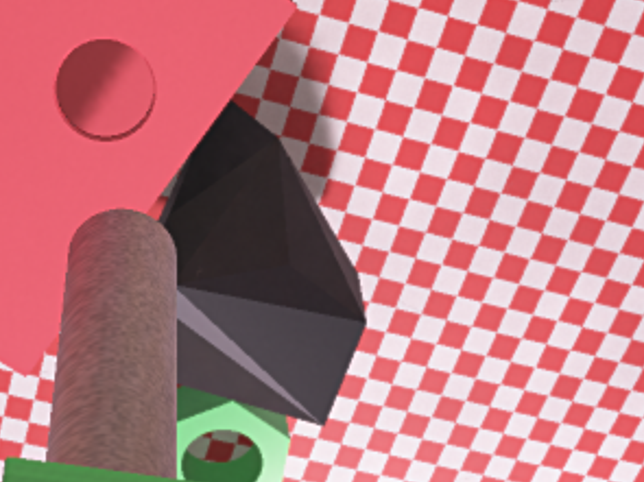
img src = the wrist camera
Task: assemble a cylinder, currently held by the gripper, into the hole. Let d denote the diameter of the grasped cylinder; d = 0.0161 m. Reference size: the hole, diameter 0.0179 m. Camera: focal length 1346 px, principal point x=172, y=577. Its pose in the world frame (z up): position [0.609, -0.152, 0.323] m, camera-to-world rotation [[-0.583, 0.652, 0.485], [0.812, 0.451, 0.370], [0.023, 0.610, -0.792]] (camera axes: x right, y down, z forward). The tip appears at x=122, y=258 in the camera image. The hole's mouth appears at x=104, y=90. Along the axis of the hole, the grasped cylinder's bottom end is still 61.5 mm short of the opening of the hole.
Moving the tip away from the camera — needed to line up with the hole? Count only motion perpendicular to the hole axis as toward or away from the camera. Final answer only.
No
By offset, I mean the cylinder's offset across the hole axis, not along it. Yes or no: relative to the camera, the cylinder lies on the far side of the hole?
Yes
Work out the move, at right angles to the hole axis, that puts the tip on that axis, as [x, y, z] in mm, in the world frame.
[-2.0, -5.8, 0.0]
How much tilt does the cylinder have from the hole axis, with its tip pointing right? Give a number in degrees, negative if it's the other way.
+1
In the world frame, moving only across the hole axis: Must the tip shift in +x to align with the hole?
No
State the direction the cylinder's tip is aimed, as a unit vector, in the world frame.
[-0.10, -0.04, -0.99]
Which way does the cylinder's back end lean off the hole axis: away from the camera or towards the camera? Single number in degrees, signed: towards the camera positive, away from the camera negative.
-6
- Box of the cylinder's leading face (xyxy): [68, 208, 176, 304]
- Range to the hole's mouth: 26.1 cm
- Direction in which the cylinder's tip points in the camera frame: [0.00, -0.69, 0.73]
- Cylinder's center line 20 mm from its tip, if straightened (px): x=121, y=319
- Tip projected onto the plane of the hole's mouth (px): x=124, y=117
